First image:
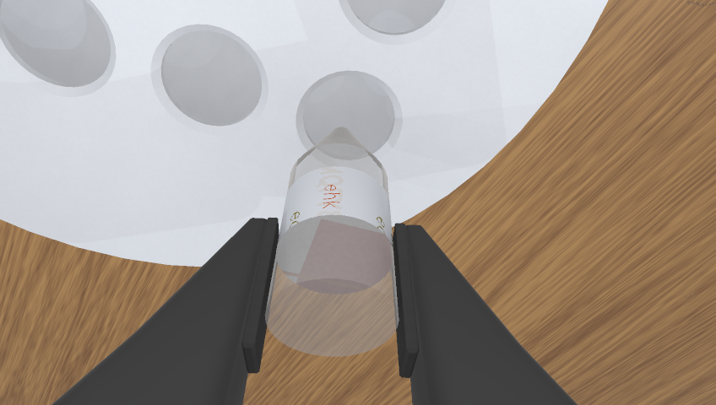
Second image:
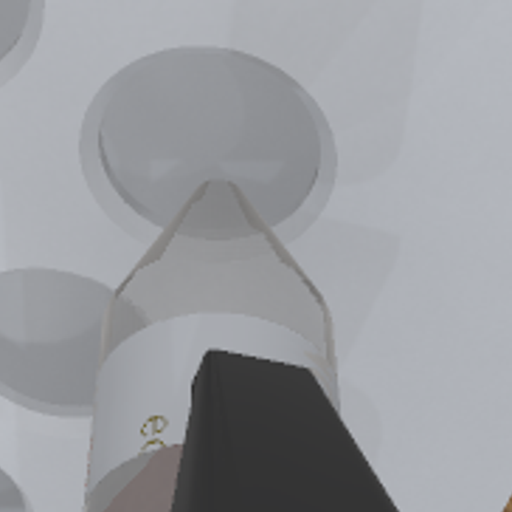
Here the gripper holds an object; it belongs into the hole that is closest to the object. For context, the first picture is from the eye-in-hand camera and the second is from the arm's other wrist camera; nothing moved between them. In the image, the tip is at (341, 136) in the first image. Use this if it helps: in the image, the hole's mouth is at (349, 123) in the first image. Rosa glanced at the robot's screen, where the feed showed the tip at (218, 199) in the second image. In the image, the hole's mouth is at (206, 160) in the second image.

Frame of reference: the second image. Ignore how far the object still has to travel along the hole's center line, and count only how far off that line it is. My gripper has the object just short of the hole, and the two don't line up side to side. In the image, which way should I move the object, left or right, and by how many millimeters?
Left, 1.8 mm
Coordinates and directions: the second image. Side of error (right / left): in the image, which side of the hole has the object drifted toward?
Right
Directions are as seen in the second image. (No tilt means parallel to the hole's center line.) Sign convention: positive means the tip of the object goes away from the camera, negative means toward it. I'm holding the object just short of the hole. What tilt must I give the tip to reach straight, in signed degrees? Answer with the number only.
3
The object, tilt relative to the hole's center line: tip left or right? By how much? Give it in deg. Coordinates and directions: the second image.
left, 6°
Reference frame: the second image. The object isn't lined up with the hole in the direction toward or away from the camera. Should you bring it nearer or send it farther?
Nearer
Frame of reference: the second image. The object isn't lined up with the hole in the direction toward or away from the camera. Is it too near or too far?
Too far
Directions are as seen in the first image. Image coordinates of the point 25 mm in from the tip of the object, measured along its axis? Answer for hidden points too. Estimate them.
(337, 206)
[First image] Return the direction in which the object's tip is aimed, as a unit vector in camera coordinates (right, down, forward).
[0.00, -0.66, 0.75]
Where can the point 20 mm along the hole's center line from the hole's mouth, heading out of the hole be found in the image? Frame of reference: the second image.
(181, 290)
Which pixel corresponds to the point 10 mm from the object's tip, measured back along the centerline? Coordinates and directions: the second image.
(217, 269)
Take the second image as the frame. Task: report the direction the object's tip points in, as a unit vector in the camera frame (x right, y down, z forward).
[0.01, -0.66, 0.75]
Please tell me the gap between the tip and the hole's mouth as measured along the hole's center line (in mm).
2.9 mm
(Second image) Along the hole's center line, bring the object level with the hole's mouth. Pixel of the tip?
(221, 182)
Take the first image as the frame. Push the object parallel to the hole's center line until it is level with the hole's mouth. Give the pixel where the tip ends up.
(340, 130)
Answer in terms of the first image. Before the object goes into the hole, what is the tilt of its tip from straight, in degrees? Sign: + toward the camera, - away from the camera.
+6°
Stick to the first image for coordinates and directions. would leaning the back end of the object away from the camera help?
no
